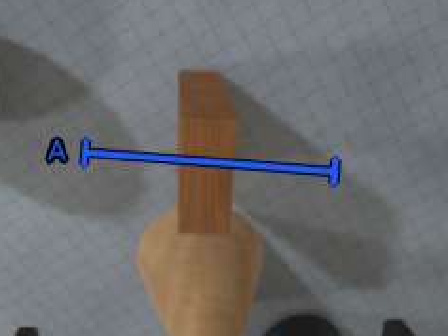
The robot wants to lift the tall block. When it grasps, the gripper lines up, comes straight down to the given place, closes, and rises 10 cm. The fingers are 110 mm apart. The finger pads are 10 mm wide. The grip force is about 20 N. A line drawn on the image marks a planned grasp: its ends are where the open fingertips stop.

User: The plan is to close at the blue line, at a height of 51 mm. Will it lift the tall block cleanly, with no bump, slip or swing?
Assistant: Yes
